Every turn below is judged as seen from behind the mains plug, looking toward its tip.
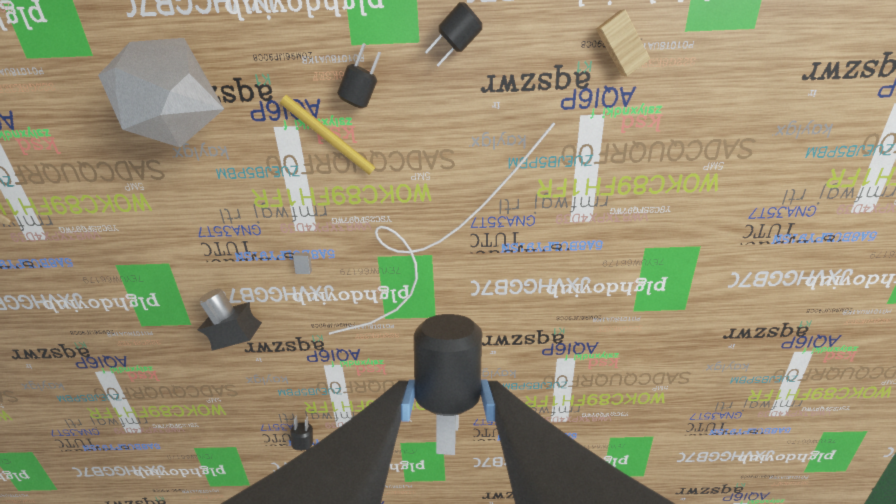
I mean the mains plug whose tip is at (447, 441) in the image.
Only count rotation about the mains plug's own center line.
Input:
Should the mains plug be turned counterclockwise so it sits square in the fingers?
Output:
Yes
